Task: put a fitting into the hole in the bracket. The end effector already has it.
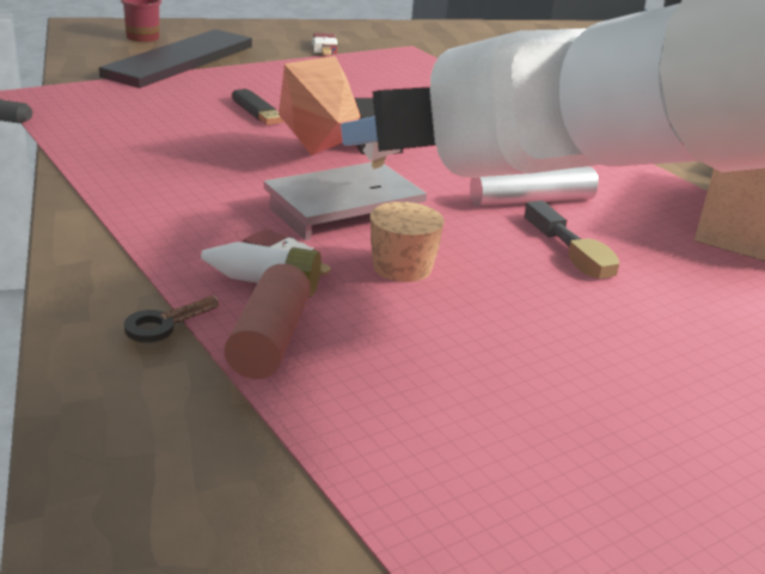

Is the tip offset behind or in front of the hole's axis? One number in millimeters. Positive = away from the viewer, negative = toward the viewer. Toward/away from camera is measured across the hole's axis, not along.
1.8
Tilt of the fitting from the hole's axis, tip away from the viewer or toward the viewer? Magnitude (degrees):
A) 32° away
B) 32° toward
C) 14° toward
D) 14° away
A
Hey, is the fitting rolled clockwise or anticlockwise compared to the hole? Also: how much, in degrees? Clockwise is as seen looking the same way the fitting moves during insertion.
Hard to tell from this view: probably between 19° clockwise and 24° anticlockwise. I'd look again from closer, or from another side.
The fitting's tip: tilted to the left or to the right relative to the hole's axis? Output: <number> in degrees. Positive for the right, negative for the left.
-7
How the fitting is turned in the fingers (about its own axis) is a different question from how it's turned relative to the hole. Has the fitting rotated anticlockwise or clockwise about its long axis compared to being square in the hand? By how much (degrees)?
Unclear from this view: probably between 31° clockwise and 13° anticlockwise. A closer look or another angle would help.
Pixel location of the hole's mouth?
(375, 187)
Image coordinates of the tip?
(376, 167)
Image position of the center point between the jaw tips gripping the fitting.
(380, 130)
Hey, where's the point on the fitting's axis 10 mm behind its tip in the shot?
(380, 156)
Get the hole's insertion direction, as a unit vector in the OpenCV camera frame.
[-0.08, 0.86, 0.50]
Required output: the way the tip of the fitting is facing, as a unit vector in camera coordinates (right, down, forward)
[-0.18, 0.46, 0.87]
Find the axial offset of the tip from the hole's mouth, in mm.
10.5 mm
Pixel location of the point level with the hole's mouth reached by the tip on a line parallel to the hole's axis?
(375, 185)
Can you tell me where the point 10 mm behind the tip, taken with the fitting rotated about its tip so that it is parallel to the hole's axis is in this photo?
(378, 149)
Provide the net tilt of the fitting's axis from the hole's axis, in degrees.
32°
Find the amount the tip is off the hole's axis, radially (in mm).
1.8 mm
